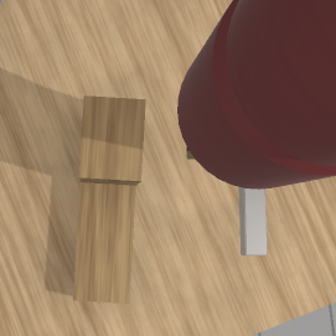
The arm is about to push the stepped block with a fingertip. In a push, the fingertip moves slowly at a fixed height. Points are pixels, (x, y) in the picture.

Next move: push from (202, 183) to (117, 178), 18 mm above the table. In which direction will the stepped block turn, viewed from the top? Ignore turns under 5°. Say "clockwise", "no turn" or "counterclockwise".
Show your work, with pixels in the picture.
In the picture, it goes mostly left.
The center of mass is at (108, 178).
The push's line passes through the center of mass.
Pushing left, through the center of mass, slides it with almost no turn.
Answer: no turn
